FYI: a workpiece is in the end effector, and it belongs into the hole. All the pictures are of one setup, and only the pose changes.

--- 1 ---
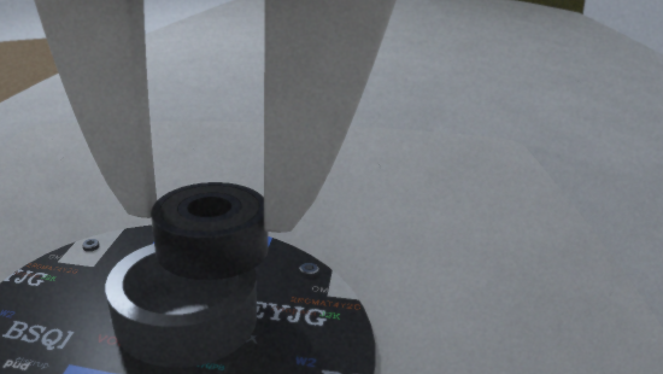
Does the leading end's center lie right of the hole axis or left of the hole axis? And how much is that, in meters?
right, 0.0100 m
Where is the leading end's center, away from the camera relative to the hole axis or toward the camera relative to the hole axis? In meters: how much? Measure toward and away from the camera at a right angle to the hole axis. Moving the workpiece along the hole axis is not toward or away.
away, 0.0067 m
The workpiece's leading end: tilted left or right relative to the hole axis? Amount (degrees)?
0°
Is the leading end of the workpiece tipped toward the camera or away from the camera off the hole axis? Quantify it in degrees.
0°
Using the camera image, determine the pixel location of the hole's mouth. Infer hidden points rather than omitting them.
[180, 277]

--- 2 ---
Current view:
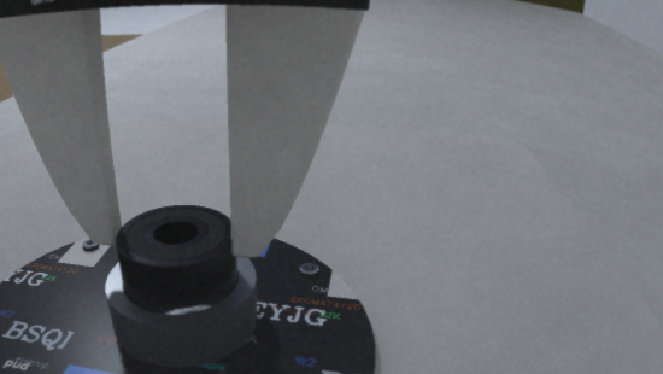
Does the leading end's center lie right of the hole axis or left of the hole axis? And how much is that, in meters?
0.0000 m
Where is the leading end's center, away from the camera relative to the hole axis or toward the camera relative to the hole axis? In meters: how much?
0.0000 m
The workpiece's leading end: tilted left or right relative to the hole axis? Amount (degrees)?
0°
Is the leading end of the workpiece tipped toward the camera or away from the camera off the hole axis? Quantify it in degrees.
0°
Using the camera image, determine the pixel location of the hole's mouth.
[180, 277]

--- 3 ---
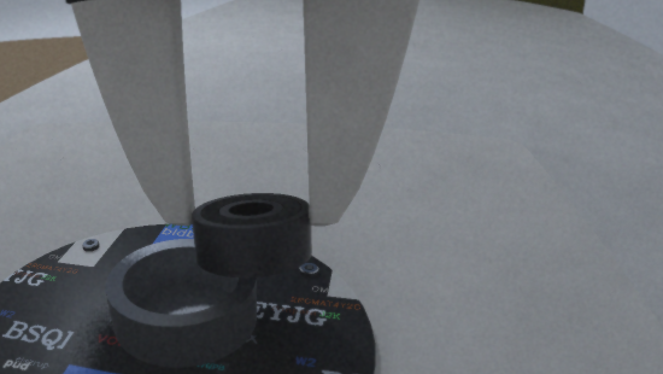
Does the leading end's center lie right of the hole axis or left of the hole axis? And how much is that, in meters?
right, 0.0217 m
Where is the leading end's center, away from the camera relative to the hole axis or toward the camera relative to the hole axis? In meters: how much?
away, 0.0018 m
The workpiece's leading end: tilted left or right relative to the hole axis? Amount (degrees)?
right, 2°
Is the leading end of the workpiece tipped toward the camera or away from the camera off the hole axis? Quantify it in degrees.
toward, 11°
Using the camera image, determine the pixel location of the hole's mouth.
[180, 277]
